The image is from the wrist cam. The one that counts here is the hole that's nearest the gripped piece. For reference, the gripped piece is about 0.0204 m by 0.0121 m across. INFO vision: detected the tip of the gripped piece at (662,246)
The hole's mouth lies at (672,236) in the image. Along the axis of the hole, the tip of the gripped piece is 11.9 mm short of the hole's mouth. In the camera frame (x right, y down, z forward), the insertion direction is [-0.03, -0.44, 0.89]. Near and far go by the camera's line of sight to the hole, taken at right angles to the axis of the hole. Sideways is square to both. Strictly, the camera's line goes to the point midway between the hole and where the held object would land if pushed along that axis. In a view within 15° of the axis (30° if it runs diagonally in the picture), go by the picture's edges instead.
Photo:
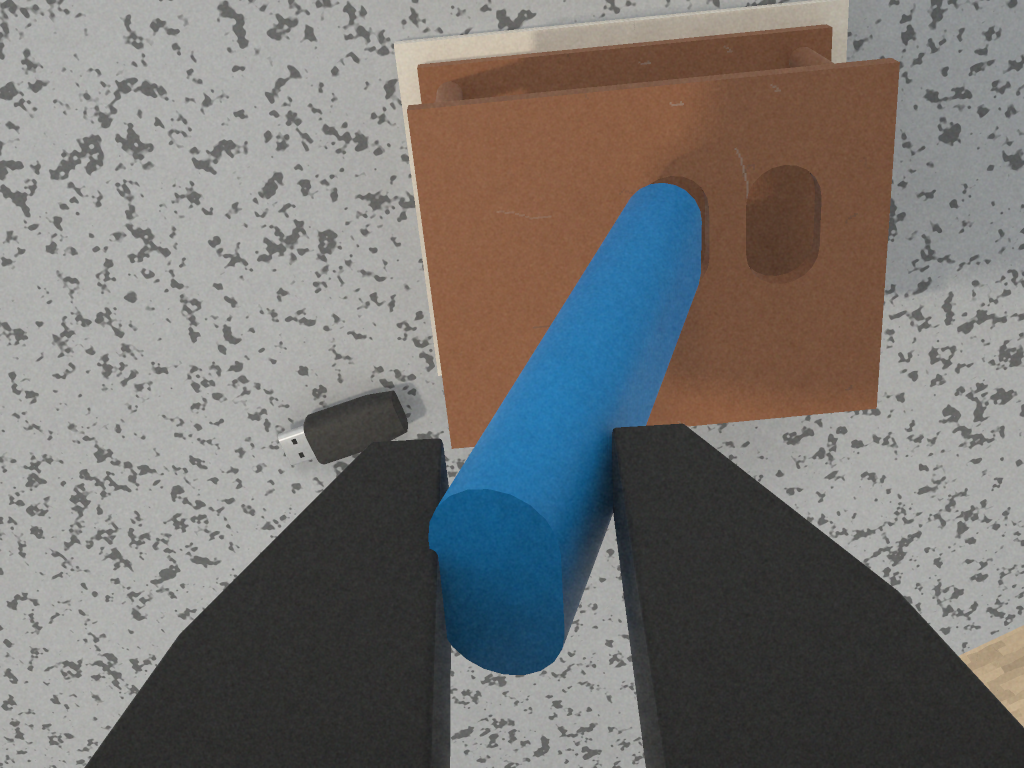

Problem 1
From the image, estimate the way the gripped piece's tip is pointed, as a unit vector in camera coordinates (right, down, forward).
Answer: [0.28, -0.45, 0.85]

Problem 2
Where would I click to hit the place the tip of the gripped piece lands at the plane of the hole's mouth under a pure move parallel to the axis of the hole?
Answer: (651,222)

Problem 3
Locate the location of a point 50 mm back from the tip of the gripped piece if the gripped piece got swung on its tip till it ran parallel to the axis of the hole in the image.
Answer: (729,389)

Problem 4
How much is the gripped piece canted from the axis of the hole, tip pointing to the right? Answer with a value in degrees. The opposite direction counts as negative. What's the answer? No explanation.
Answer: 17

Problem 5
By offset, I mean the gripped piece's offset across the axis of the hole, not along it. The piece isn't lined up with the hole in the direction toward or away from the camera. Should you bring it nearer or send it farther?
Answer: Farther

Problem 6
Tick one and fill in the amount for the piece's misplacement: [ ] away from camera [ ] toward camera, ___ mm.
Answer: Toward camera, 3.9 mm

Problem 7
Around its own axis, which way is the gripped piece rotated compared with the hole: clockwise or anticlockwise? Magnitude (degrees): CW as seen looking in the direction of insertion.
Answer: clockwise, 2°

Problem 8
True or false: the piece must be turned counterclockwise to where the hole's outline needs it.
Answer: True

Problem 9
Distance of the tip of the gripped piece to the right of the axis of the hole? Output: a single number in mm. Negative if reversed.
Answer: -2.1

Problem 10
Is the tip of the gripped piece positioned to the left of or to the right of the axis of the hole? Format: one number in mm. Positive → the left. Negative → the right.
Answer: 2.1
